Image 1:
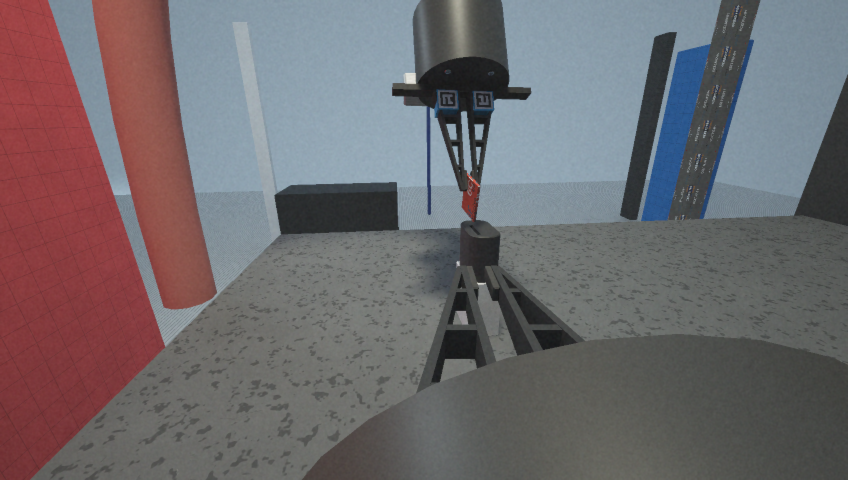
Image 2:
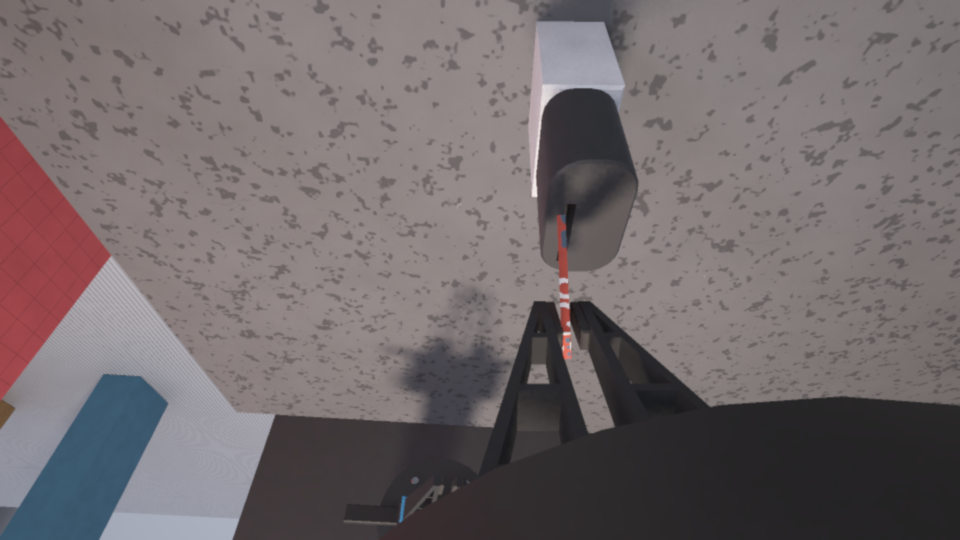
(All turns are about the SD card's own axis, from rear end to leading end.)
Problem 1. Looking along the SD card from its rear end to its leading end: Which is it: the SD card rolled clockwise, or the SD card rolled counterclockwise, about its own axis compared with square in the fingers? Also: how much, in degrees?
Counterclockwise, 10.2 degrees
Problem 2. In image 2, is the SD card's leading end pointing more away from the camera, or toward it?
Away
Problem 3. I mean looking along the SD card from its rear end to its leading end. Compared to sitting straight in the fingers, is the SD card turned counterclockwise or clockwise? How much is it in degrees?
Counterclockwise, 10.2 degrees
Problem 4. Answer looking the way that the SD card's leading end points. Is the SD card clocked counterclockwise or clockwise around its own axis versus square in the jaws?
Counterclockwise
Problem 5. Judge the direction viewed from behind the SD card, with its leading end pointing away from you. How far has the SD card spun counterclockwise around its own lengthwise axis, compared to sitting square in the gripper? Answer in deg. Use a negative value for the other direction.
10.2
